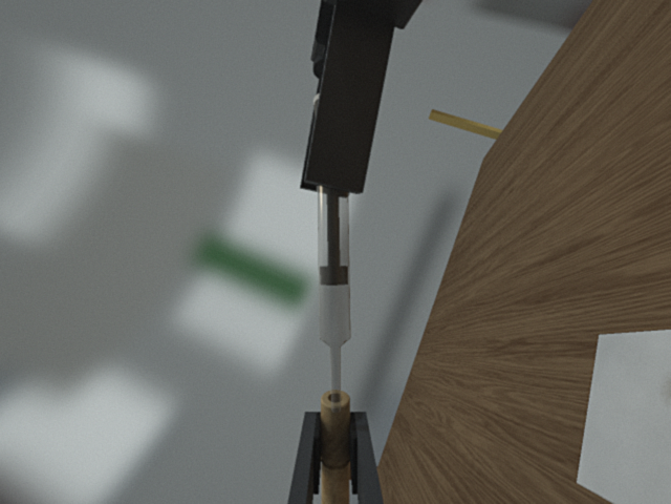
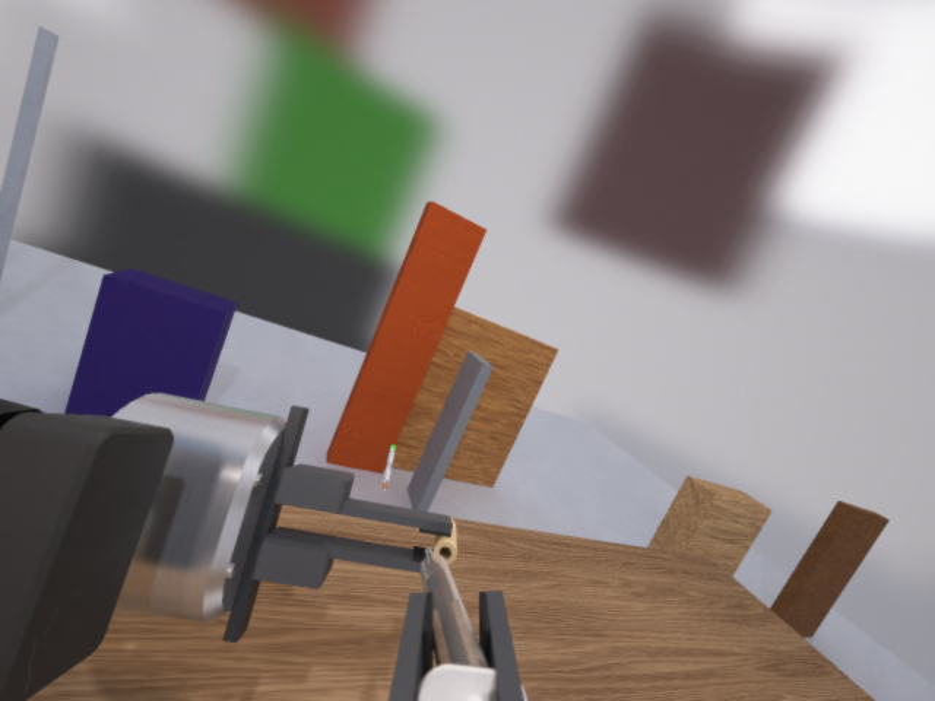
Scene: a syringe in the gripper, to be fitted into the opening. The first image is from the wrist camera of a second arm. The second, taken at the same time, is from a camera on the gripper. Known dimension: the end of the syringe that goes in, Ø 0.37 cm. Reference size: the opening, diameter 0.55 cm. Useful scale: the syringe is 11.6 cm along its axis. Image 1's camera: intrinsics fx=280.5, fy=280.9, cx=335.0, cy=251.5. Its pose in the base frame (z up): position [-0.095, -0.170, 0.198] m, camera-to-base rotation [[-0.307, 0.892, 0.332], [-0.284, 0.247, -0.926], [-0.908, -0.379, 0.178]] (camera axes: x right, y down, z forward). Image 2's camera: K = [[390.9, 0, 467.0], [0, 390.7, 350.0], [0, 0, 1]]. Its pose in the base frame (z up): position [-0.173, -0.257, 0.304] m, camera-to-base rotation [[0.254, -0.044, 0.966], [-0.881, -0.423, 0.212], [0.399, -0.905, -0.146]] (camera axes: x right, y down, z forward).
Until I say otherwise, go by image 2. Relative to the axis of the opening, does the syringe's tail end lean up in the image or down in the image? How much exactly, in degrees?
1° down
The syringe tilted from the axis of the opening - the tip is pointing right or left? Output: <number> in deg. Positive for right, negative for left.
-8
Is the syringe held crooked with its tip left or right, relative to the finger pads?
Left
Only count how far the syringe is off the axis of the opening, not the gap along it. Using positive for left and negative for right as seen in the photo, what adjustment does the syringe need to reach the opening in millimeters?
-7.2 mm
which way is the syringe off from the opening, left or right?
left
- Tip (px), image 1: (336, 410)
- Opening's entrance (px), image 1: (335, 397)
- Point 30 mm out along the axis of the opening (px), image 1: (335, 315)
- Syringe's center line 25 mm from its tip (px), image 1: (334, 333)
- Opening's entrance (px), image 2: (445, 553)
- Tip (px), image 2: (428, 550)
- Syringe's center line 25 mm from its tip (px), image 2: (434, 570)
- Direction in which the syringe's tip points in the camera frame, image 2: [-0.18, 0.21, 0.96]
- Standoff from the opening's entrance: 0.4 mm
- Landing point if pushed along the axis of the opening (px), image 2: (428, 550)
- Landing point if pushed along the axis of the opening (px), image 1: (336, 411)
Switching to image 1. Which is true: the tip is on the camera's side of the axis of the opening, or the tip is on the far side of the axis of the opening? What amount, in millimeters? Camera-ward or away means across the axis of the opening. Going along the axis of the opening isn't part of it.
7.3 mm to the camera's side
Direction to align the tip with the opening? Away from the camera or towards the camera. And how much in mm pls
7.3 mm away
